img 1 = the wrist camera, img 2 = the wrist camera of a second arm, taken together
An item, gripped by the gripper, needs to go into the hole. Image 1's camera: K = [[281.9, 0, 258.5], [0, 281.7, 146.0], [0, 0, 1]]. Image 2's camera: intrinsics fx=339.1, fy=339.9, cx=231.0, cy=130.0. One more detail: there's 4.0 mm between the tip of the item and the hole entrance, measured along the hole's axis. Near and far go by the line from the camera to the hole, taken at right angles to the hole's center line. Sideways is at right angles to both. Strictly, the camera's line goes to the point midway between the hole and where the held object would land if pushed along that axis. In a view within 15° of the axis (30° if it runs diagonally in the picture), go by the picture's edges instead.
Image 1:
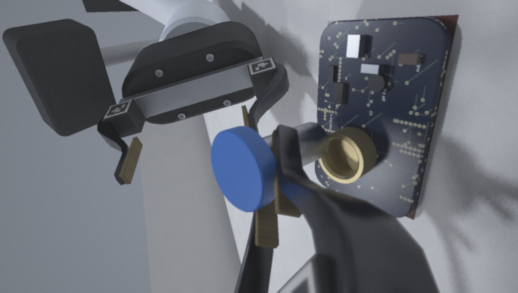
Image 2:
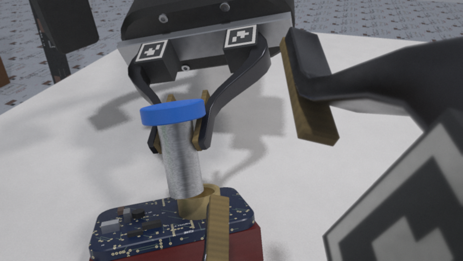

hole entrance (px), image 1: [338, 158]
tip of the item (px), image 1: [313, 140]
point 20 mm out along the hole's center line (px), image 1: [304, 177]
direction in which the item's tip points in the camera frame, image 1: [0.75, -0.26, 0.61]
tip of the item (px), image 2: [186, 192]
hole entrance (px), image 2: [198, 191]
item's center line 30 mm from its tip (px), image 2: [175, 124]
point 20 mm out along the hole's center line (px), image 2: [192, 149]
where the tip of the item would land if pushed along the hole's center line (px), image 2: [187, 200]
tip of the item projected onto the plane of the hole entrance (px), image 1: [319, 137]
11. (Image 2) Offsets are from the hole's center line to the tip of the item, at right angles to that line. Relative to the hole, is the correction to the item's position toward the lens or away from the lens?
Away from the lens
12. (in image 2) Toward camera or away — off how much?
9.9 mm toward the camera.
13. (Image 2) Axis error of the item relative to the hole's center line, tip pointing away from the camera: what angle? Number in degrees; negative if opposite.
-1
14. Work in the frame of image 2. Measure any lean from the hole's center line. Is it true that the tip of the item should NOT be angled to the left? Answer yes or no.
no
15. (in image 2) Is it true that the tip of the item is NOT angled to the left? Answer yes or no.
yes
